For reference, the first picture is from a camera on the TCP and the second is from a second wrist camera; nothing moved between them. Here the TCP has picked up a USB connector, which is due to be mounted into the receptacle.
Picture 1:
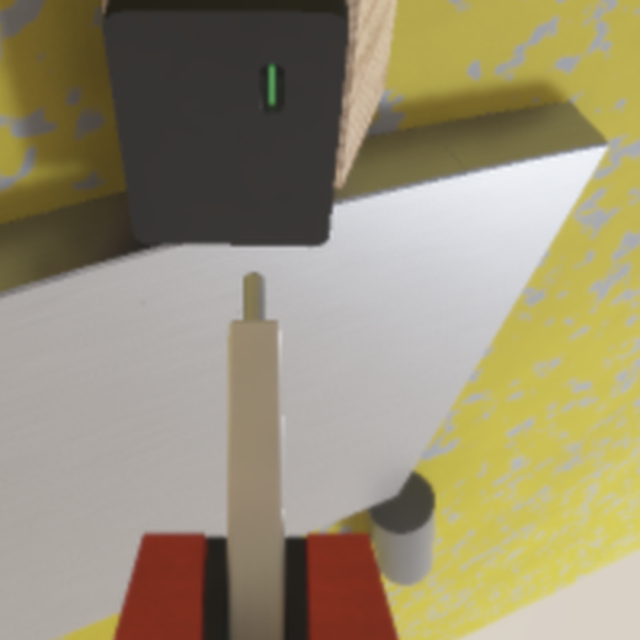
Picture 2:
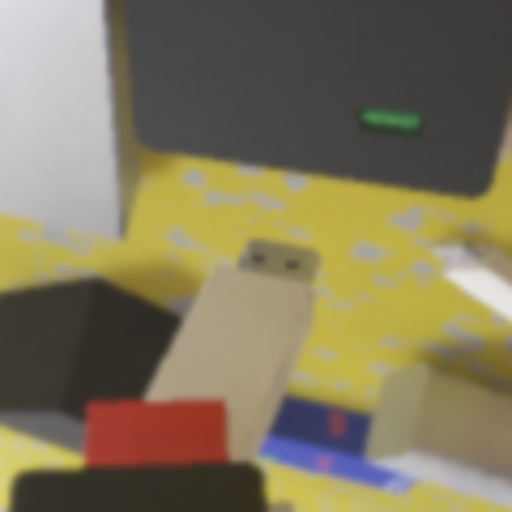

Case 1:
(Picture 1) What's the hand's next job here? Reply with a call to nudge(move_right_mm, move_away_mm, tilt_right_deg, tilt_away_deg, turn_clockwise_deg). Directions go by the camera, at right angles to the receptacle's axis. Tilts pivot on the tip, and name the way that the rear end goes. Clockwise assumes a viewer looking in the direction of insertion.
nudge(1.5, -5.7, -2, -3, 0)
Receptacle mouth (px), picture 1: (271, 89)
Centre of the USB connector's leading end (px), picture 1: (254, 290)
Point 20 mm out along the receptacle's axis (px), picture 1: (269, 206)
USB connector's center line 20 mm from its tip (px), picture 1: (255, 447)
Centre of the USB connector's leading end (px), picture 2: (284, 250)
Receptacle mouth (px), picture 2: (389, 124)
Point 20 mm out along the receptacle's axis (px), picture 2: (353, 225)
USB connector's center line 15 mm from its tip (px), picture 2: (238, 347)
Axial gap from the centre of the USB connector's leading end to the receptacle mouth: 28 mm
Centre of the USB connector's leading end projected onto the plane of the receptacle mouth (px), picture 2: (344, 106)
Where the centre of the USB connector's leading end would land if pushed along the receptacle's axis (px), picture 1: (259, 120)
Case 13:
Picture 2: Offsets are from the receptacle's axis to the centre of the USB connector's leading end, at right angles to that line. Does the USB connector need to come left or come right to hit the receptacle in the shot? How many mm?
Right, 6 mm
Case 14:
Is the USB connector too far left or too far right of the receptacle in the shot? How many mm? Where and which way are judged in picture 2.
Left, 6 mm
